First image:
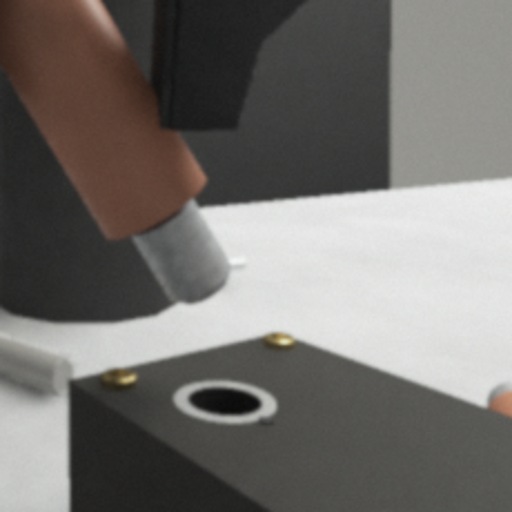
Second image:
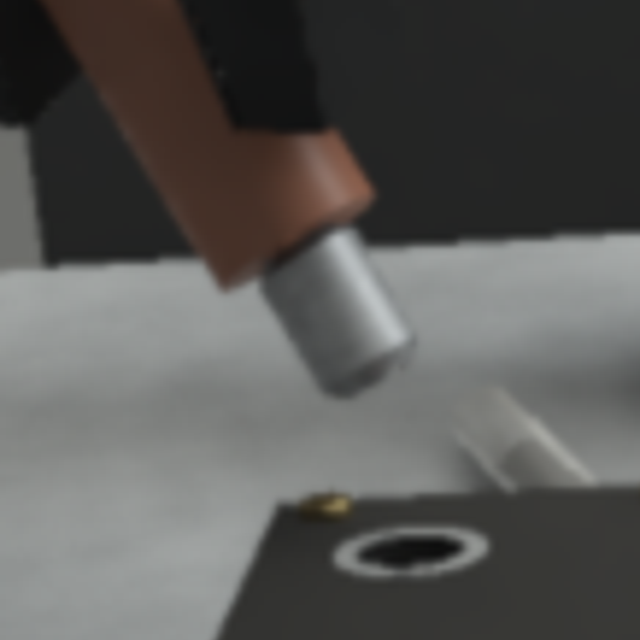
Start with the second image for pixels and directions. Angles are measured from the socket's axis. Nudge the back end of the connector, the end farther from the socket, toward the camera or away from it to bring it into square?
Toward the camera

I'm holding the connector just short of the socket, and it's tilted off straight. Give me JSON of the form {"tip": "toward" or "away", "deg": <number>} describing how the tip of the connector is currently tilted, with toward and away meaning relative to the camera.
{"tip": "toward", "deg": 17}

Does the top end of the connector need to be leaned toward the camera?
Yes

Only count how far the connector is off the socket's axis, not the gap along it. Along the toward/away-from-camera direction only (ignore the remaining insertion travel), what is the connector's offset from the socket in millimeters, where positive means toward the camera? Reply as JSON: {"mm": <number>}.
{"mm": -2}

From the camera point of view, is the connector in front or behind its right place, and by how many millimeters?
Behind, 2 mm

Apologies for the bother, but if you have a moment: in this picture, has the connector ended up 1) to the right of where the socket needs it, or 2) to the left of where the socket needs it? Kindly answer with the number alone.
2

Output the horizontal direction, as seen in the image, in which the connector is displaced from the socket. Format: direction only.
left

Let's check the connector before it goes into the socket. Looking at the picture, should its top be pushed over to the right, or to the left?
Right

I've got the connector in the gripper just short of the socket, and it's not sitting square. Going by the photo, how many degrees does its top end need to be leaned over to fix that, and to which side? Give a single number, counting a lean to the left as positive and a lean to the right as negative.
-27°
